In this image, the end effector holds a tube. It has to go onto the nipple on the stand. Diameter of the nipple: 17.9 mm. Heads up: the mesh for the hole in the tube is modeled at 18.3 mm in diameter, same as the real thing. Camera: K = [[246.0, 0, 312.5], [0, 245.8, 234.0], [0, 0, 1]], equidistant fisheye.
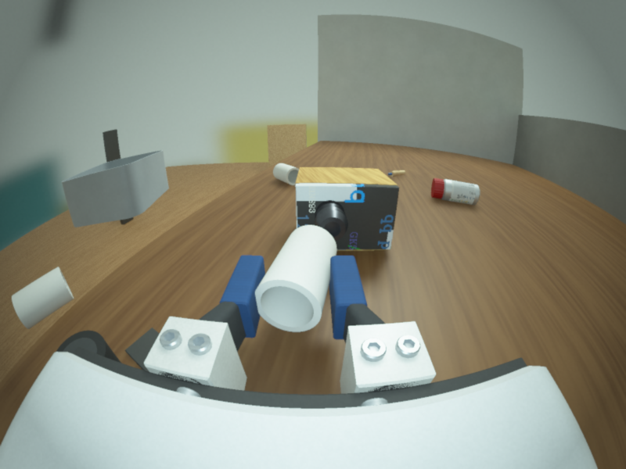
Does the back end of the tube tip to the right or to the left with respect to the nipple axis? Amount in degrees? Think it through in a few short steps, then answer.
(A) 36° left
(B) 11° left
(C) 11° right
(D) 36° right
Leading end at (312, 247)
30 mm back along its center line: (295, 286)
If it were straight, that would be at (311, 288)
The difference has a component of 16.1 px to the left
At about 2.73 px/mm, that's 16.1 / 2.73 = 5.9 mm
Its back end leans asin(5.9 / 30) = 11° that way, so its leading end points to the right
So: B

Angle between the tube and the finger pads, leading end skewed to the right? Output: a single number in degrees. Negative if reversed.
11

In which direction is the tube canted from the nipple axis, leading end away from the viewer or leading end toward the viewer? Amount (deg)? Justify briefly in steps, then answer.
Leading end at (312, 247)
30 mm back along its center line: (295, 286)
If it were straight, that would be at (311, 288)
The difference has a component of 1.6 px toward the viewer
At about 2.13 px/mm, that's 1.6 / 2.13 = 0.8 mm
Its back end leans asin(0.8 / 30) = 2° that way, so its leading end points away from the viewer
So: 2° away
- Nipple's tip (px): (332, 229)
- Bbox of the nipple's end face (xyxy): [319, 217, 345, 241]
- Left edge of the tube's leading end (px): (288, 247)
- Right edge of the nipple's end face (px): (345, 228)
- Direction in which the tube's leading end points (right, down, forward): [0.20, -0.43, 0.88]
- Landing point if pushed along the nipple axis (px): (312, 233)
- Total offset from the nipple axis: 10.8 mm
